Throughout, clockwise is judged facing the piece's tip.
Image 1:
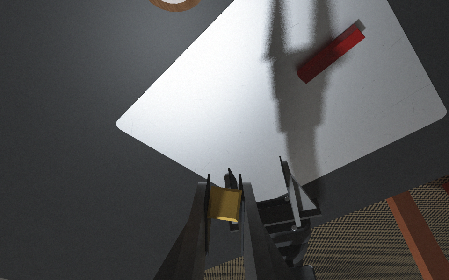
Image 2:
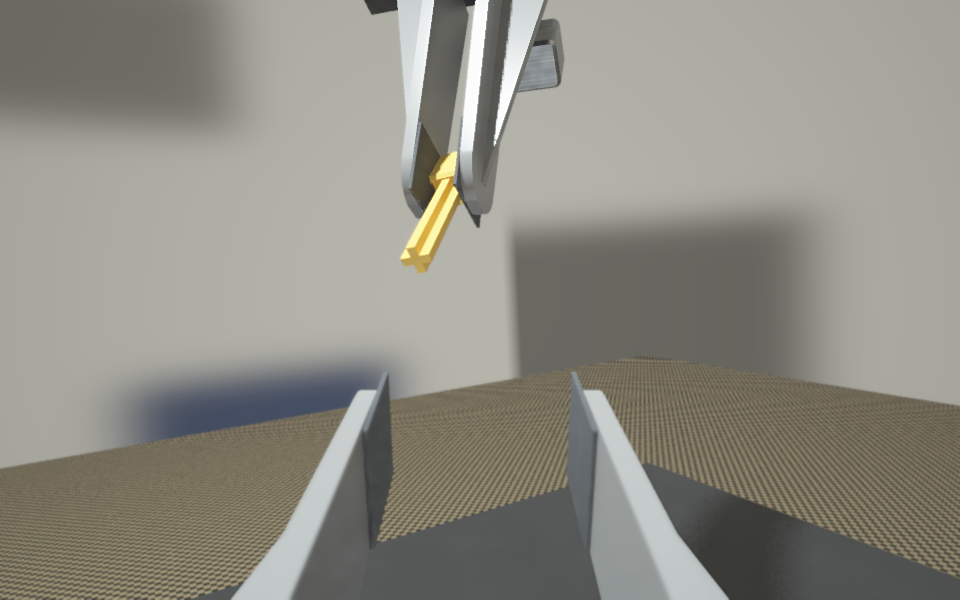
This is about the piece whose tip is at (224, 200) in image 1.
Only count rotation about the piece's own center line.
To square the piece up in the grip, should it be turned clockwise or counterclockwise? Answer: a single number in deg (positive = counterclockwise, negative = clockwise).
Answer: -8
